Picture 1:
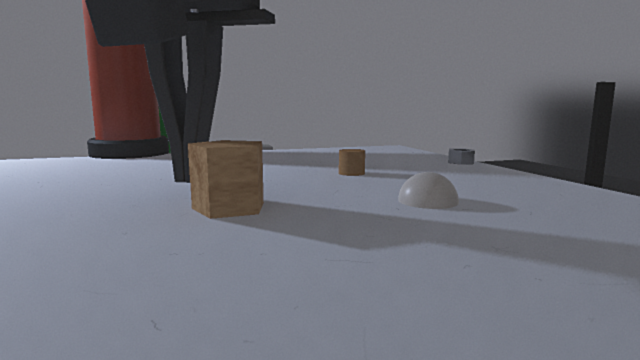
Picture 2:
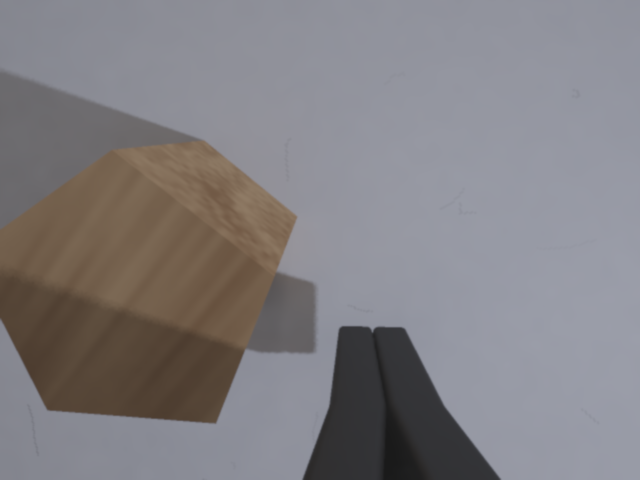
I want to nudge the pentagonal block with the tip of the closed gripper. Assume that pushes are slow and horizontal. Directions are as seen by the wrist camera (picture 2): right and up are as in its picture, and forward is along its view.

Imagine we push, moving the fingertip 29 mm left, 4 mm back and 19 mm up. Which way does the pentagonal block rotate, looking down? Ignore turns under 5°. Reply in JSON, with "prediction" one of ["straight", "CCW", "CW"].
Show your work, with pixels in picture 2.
The push goes from (370, 364) to (243, 285).
In picture 2, it goes mostly left.
The center of mass is at (174, 265). Projected to the push's height, it's at (190, 252).
The push's line passes through the center of mass.
Pushing left, through the center of mass, slides it with almost no turn.
Answer: {"prediction": "straight"}

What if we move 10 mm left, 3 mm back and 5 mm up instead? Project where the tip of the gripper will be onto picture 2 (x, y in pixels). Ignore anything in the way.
(330, 345)
